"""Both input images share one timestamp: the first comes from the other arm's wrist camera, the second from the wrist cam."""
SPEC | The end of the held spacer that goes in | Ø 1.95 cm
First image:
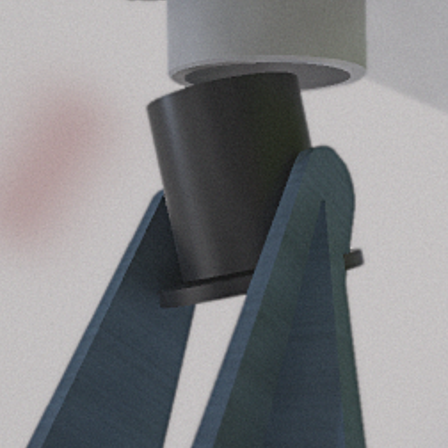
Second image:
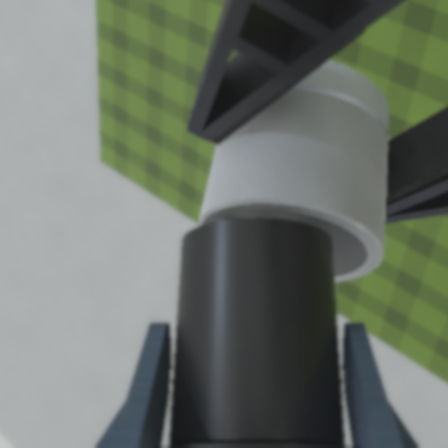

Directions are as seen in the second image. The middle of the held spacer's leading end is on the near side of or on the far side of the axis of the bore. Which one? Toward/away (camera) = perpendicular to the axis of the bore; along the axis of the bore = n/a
Near side
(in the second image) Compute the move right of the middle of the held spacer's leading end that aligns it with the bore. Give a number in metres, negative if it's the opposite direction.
0.0042
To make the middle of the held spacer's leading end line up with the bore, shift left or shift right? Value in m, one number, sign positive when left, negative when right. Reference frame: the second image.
-0.0042
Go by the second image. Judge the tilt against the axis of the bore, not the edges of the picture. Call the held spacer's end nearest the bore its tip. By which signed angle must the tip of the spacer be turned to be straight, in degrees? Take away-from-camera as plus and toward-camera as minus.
+5.6°
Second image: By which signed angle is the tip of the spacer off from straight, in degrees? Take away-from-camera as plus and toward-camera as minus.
-5.6°
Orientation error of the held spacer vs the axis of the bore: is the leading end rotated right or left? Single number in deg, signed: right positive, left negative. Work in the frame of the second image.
-9.4
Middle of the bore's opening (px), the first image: x=267, y=78
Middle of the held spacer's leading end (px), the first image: x=222, y=93
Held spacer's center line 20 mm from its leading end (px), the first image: x=255, y=248
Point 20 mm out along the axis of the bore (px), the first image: x=270, y=235
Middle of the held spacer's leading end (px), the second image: x=256, y=243
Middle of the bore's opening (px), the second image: x=288, y=246
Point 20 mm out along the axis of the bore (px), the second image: x=266, y=411
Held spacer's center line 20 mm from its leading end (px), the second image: x=256, y=422
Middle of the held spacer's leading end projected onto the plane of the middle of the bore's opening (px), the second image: x=259, y=228
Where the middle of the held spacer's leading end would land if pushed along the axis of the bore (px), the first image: x=221, y=77
